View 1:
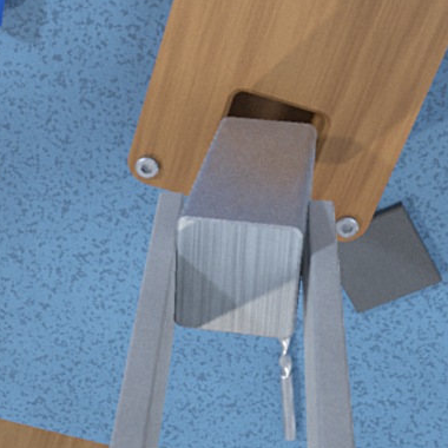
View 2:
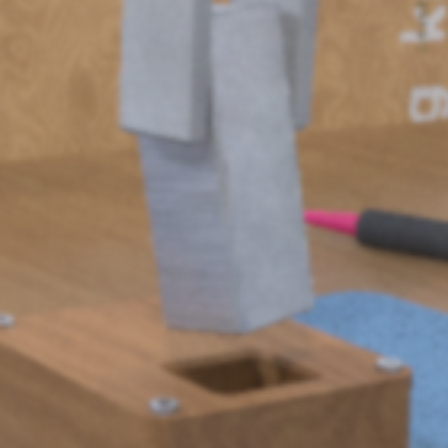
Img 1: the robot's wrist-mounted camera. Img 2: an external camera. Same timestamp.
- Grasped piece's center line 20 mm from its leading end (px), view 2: (227, 223)
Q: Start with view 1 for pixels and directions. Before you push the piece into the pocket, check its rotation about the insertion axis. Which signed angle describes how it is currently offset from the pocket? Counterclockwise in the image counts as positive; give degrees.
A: +15°
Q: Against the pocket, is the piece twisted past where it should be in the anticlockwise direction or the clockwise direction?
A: anticlockwise
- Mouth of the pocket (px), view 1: (267, 145)
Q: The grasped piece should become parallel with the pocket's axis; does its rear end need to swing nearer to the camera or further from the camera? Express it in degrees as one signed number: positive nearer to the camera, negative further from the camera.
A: -7
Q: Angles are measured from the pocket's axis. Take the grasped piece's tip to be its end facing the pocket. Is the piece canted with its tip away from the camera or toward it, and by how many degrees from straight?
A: Tip away from the camera, 7°
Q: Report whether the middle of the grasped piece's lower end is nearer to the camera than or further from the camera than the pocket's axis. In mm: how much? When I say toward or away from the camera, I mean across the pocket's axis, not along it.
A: 0.4 mm nearer
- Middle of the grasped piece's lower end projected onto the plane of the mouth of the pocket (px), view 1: (267, 144)
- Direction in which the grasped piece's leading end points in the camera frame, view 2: [0.14, 0.93, 0.33]
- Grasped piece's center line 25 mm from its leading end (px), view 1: (255, 204)
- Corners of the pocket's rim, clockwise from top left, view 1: (235, 90), (328, 118), (297, 198), (208, 172)
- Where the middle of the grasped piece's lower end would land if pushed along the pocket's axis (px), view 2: (239, 370)
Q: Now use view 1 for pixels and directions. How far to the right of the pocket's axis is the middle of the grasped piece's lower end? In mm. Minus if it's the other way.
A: -0.1
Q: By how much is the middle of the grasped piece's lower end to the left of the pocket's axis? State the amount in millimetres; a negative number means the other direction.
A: 0.1
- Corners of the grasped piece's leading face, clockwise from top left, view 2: (164, 329), (237, 302), (315, 308), (243, 335)
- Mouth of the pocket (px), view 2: (241, 370)
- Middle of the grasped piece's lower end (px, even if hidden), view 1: (265, 165)
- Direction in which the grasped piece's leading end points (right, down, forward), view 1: [0.15, -0.34, 0.93]
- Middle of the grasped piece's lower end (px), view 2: (240, 318)
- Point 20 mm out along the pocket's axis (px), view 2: (242, 277)
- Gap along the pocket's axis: 11.2 mm
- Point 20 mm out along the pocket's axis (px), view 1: (264, 184)
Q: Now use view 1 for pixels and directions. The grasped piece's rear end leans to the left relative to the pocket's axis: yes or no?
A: Yes
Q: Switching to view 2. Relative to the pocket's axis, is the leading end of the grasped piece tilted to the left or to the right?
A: Right
